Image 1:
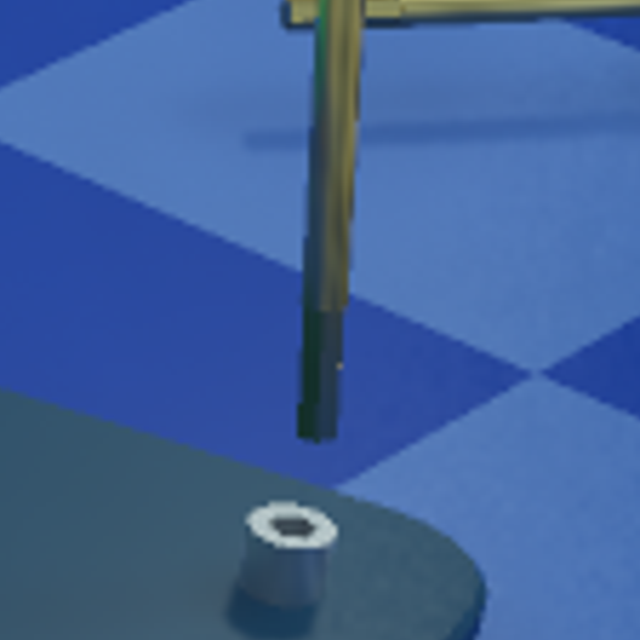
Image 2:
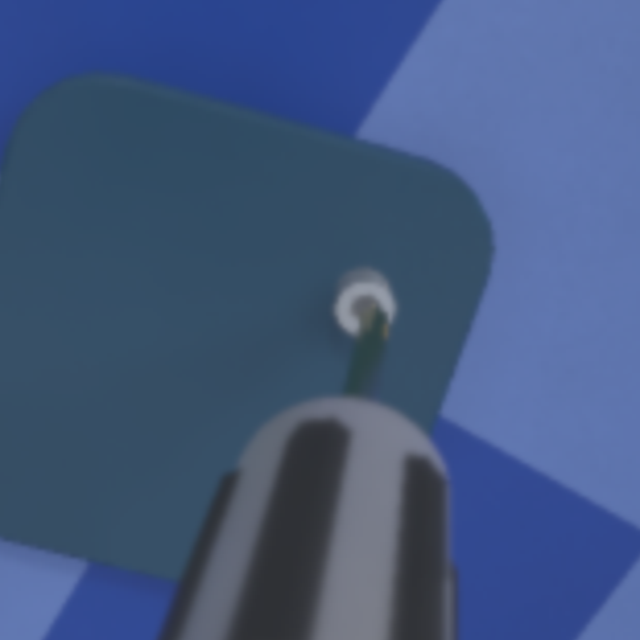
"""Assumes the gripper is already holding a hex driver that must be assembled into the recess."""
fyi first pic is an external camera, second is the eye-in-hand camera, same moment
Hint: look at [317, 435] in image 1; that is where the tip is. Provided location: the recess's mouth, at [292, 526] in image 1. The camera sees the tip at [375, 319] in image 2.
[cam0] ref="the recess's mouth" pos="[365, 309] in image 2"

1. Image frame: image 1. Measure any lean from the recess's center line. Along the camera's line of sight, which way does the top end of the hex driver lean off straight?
Away from the camera
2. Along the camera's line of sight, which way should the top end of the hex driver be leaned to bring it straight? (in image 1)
Toward the camera
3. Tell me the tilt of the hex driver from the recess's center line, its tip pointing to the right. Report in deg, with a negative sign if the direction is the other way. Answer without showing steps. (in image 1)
8
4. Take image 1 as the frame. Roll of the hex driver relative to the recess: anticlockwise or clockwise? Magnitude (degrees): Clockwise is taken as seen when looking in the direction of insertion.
Unclear from this view: somewhere between 6° anticlockwise and 41° anticlockwise. I'd look again from closer, or from another side.
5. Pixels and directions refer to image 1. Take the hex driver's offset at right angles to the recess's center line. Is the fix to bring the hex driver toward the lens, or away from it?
Toward the lens, 1 mm.
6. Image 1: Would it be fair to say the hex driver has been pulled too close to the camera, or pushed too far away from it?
pushed
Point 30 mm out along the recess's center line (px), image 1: [372, 146]
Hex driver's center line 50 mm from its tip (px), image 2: [343, 491]
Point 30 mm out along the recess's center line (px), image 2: [392, 416]
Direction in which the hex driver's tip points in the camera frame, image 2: [0.09, -0.38, 0.92]
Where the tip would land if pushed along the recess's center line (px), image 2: [369, 298]
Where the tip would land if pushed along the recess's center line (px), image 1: [299, 519]
